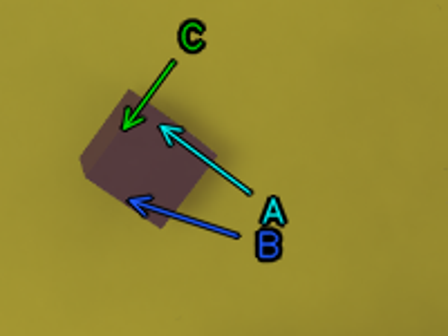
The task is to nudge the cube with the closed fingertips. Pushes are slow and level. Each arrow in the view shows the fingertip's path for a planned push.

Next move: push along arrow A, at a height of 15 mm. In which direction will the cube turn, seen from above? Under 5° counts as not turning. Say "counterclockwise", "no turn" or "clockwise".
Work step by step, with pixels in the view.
The push goes from (249, 192) to (161, 126).
In the view, it goes mostly left.
The center of mass is at (144, 156).
The push's line passes above the center of mass.
Pushing left, above the center of mass, turns it counterclockwise.
Answer: counterclockwise
